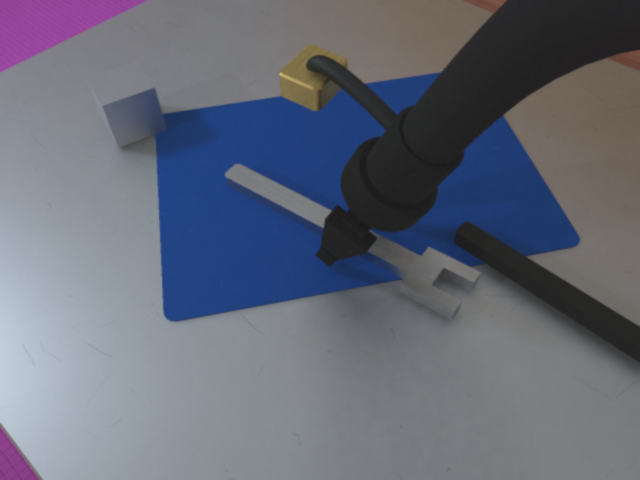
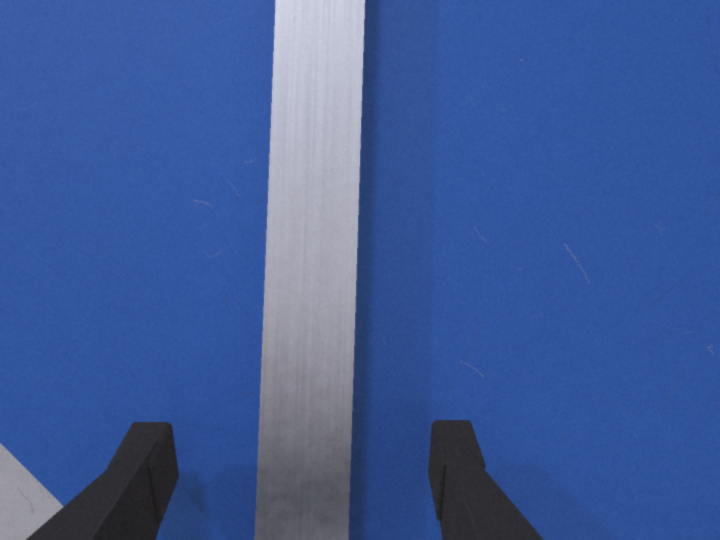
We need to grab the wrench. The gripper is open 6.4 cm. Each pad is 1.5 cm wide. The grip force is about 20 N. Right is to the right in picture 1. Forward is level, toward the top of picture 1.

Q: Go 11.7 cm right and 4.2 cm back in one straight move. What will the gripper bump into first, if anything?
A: The wrench
